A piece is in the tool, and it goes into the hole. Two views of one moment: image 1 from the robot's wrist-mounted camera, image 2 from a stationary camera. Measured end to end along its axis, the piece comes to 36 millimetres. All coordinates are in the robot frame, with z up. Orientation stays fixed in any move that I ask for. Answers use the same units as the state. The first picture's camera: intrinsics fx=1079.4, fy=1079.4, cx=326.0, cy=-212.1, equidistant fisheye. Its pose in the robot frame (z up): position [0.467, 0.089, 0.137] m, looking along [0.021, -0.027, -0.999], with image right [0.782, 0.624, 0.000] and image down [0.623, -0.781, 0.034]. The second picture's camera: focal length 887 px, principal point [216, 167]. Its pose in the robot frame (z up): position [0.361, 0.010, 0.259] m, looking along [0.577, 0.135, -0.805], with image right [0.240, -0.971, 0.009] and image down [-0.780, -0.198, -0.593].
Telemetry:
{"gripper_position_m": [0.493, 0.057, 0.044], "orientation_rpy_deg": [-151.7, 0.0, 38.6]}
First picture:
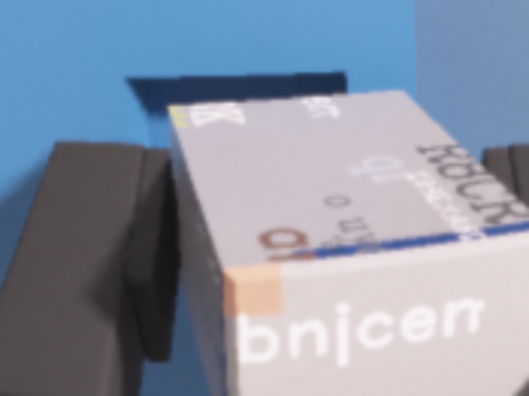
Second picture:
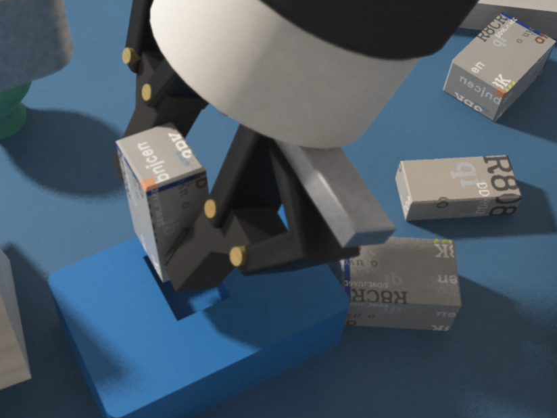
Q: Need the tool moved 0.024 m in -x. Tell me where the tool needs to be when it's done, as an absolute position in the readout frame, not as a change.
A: [0.469, 0.057, 0.044]
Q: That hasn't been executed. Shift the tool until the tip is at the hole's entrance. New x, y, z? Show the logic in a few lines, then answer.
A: Now at [0.493, 0.057, 0.044]
Move by [-0.004, -0.004, -0.009]
x: 0.493 - 0.004 = 0.489
y: 0.057 - 0.004 = 0.053
z: 0.044 - 0.009 = 0.035
=> [0.489, 0.053, 0.035]
